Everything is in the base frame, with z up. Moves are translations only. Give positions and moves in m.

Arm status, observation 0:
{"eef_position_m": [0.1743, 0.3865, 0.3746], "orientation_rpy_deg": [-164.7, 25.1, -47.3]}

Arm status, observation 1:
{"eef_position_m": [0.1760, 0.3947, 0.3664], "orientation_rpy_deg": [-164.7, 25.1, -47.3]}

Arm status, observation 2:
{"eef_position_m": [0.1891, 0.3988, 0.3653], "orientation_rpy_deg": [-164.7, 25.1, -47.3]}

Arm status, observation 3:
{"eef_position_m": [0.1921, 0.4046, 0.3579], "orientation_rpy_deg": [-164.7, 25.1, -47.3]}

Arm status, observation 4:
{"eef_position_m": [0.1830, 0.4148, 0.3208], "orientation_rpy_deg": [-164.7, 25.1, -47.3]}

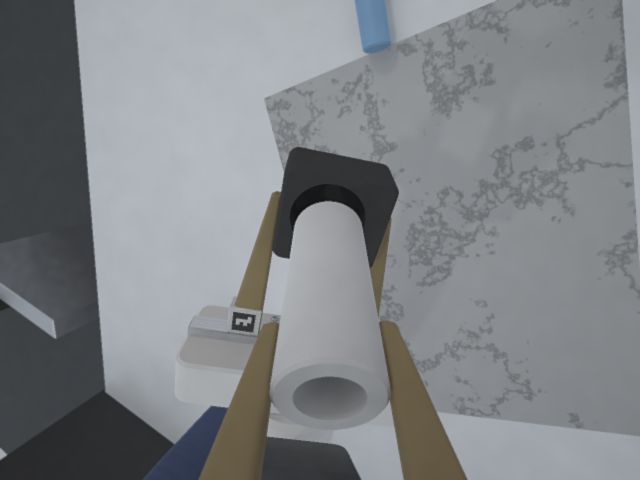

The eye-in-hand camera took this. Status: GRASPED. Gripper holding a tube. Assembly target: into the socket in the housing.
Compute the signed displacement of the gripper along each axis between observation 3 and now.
[-0.0091, 0.0102, -0.0371]
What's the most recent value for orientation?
[-164.7, 25.1, -47.3]
